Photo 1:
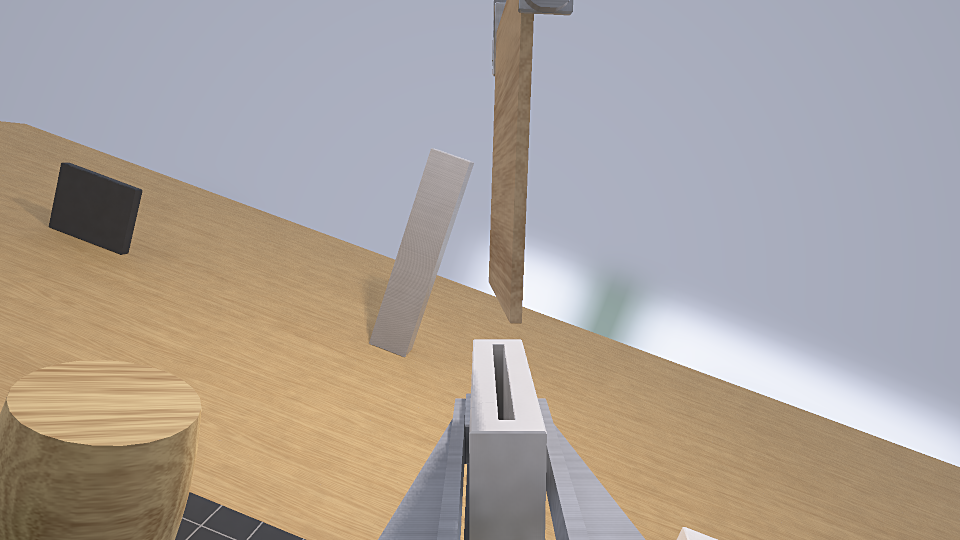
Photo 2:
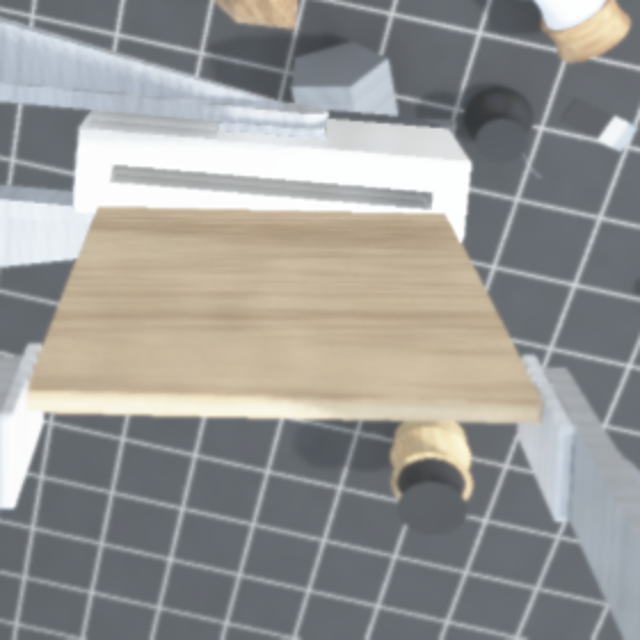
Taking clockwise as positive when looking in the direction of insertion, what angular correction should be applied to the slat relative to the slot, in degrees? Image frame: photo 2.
3°
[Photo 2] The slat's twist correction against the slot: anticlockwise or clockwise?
The twist correction is clockwise.
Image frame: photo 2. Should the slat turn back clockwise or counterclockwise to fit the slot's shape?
clockwise
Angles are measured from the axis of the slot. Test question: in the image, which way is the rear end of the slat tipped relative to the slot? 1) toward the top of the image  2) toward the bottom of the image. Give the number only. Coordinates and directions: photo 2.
2
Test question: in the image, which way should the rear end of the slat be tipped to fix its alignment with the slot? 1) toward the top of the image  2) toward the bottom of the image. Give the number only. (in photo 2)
1
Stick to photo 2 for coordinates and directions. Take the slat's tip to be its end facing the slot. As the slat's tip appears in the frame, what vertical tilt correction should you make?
Tip tilted down
